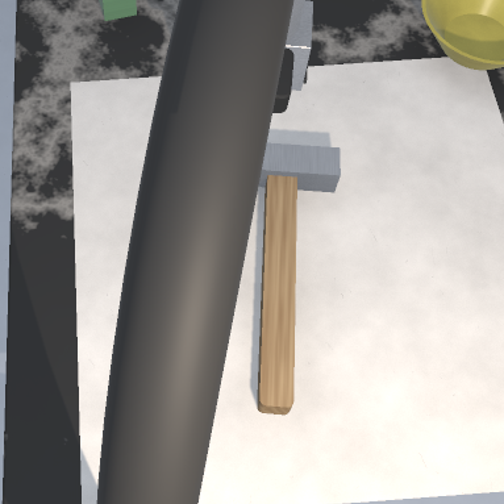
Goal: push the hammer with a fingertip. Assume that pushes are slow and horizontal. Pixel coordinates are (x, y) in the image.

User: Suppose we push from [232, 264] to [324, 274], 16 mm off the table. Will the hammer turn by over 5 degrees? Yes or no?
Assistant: Yes
